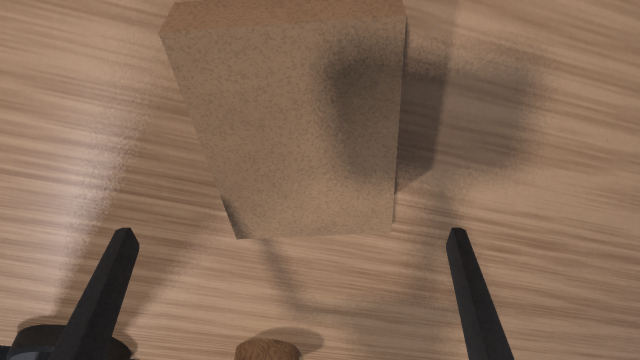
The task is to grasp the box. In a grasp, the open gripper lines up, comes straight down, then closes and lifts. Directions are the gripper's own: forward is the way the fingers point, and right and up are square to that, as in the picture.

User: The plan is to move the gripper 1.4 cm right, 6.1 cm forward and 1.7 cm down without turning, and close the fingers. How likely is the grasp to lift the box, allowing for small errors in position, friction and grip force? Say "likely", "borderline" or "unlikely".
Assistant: unlikely

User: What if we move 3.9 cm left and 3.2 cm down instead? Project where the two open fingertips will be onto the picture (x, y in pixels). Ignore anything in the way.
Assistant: [52, 291] and [313, 291]

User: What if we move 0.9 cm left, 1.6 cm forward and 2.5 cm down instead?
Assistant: [145, 239] and [398, 240]
